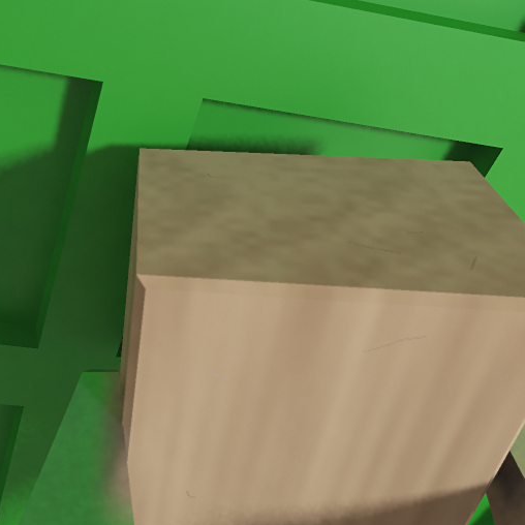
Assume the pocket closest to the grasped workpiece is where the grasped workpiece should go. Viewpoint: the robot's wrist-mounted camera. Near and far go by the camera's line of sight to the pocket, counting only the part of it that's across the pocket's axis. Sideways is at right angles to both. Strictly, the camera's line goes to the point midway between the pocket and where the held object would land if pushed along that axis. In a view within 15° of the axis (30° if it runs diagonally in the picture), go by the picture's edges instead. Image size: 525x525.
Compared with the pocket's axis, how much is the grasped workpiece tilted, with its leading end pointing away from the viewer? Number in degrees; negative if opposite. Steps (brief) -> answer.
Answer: Leading end at (268, 286)
30 mm back along its center line: (303, 428)
If it were straight, that would be at (350, 437)
The difference has a component of 24.0 px toward the viewer
At about 5.69 px/mm, that's 24.0 / 5.69 = 4.2 mm
Its rear end leans asin(4.2 / 30) = 8° that way, so its leading end points away from the viewer
So: 8

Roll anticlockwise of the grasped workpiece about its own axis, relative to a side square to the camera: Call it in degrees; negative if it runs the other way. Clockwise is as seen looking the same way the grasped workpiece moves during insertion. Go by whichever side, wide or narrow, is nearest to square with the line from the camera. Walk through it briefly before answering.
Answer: Across its leading end, its midline runs from (134, 278) to (408, 294)
Square to the camera, that would run from (139, 318) to (414, 250)
So it's rolled about 22° clockwise
So: -22

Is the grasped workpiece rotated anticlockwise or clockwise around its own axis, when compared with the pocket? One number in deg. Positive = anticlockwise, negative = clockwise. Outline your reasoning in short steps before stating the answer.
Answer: Across its leading end, its midline runs from (134, 278) to (408, 294)
Matched to the pocket, that would run from (138, 257) to (397, 316)
So it's rolled about 11° anticlockwise
So: 11

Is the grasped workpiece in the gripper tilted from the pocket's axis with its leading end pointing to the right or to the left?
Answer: Right

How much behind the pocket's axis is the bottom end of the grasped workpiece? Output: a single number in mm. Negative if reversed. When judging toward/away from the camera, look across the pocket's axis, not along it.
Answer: -4.9

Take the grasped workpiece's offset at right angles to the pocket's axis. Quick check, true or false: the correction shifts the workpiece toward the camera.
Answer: False

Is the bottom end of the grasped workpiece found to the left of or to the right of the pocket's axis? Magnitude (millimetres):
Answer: 4.5 mm left
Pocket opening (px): (291, 262)
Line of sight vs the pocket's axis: 40°
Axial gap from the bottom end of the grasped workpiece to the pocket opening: 8.2 mm
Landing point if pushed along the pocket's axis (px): (252, 256)
